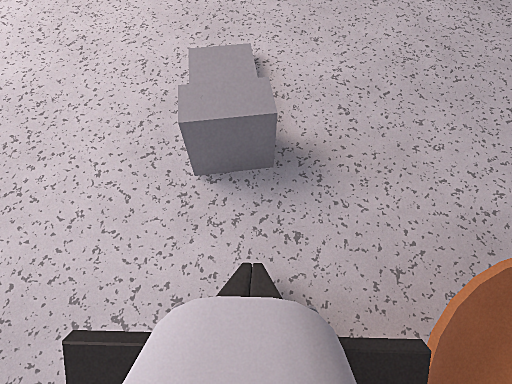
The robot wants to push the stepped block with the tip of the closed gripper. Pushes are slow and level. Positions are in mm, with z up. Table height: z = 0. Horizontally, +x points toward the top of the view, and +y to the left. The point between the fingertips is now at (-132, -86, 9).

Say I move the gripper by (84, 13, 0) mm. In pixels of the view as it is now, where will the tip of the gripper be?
(231, 139)

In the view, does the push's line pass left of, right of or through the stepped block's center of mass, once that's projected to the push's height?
Through it

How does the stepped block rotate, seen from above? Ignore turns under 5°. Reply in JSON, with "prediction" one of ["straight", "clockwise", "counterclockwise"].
{"prediction": "straight"}

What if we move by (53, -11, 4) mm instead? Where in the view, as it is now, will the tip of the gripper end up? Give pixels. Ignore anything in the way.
(271, 175)

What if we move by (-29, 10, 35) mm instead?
(219, 323)

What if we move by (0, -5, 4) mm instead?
(263, 268)
